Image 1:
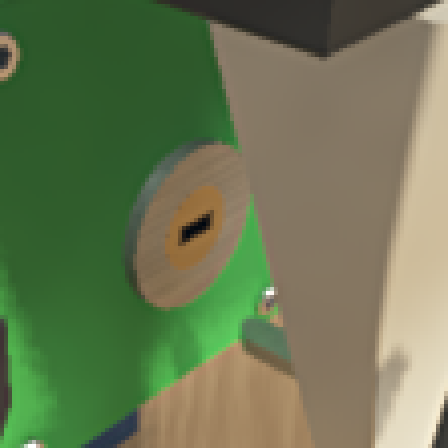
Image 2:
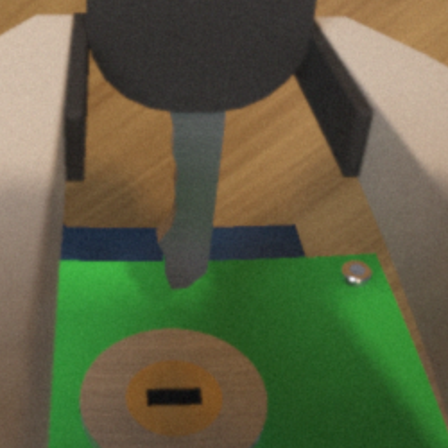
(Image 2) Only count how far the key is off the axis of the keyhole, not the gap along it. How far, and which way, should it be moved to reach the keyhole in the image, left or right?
1.3 mm right
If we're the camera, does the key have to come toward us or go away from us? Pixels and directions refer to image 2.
toward us
